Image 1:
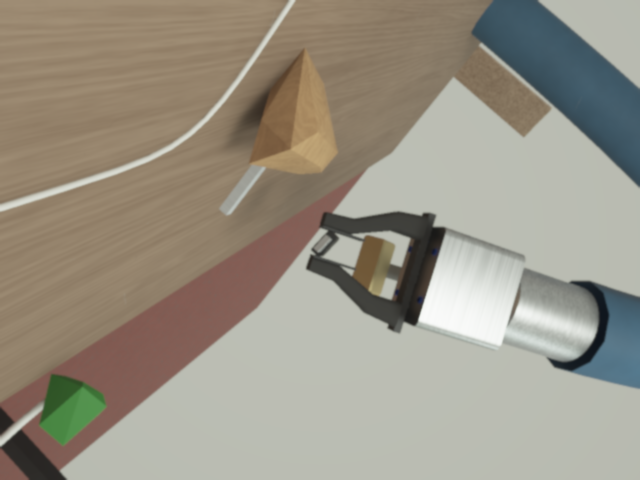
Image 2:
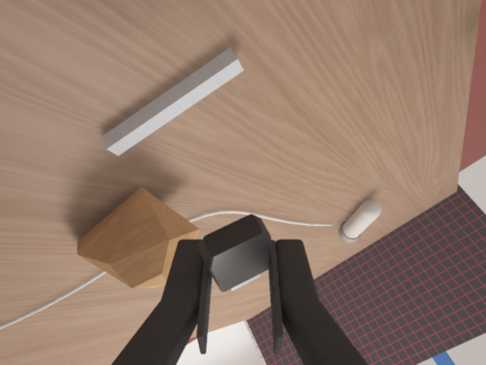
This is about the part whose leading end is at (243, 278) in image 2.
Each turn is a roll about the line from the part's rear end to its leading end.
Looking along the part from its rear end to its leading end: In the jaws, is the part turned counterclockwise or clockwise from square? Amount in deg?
26 degrees counterclockwise
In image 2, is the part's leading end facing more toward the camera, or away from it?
Away
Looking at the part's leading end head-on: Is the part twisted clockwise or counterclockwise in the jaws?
Clockwise
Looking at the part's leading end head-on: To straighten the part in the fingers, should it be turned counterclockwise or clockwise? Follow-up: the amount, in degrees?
26 degrees counterclockwise
